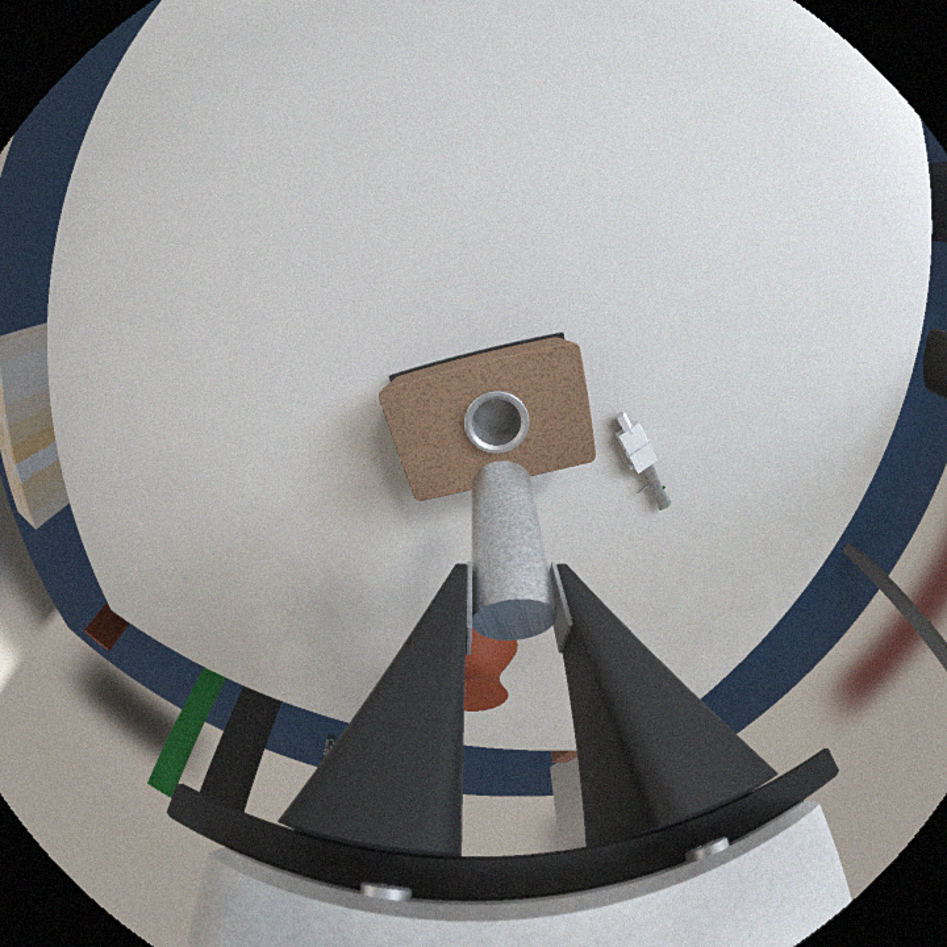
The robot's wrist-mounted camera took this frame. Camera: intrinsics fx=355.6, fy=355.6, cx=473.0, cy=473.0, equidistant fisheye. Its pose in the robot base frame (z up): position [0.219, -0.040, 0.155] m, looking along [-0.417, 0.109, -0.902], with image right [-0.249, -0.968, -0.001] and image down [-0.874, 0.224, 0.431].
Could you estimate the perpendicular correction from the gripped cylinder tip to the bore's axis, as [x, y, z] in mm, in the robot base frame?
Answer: [8.9, -2.4, 0.0]

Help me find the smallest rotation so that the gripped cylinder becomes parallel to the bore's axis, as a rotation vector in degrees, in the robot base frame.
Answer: [3, 11, 0]

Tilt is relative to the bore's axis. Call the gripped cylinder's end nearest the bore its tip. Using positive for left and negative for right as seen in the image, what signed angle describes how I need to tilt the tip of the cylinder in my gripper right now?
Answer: 1.9°

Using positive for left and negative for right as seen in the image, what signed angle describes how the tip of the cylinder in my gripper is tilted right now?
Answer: -1.9°

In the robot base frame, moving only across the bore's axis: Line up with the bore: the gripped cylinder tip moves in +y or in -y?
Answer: -y

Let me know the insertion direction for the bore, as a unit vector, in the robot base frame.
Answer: [0.00, 0.00, -1.00]

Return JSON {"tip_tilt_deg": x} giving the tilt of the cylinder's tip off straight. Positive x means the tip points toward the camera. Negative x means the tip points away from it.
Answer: {"tip_tilt_deg": 11.1}

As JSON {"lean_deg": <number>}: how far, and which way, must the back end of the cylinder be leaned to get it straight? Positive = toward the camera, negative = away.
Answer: {"lean_deg": 11.1}

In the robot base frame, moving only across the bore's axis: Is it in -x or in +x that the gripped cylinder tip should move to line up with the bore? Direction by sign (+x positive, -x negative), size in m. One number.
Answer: 0.0089

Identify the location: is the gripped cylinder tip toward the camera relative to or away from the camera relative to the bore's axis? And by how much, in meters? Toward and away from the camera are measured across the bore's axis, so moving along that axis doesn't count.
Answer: 0.0090 m away

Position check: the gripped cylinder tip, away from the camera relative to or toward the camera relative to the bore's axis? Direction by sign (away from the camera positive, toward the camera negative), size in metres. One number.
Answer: 0.0090
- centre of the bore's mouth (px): (496, 423)
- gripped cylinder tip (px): (501, 485)
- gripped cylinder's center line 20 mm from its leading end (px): (506, 536)
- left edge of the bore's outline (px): (472, 428)
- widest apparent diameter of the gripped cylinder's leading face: 60 px
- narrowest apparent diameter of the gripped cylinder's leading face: 46 px
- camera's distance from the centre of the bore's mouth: 12.8 cm
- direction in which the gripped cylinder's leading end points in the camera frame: [0.00, -0.60, 0.80]
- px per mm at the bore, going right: 2.8
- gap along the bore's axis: 0.0301 m
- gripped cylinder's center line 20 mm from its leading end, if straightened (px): (507, 523)
